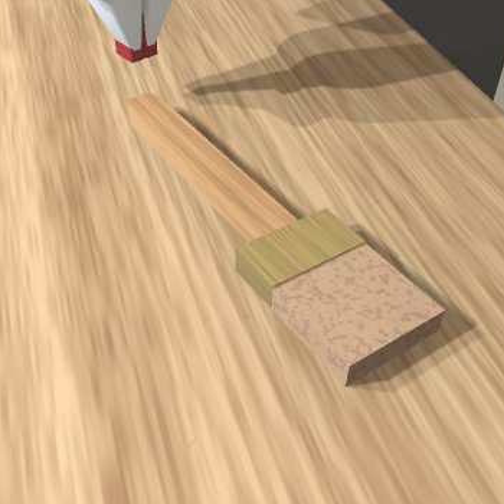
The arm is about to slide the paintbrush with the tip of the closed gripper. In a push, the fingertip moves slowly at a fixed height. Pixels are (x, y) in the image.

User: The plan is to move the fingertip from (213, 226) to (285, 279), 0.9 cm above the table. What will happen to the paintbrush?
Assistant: It slides, and turns counterclockwise by about 10° (seen from above).
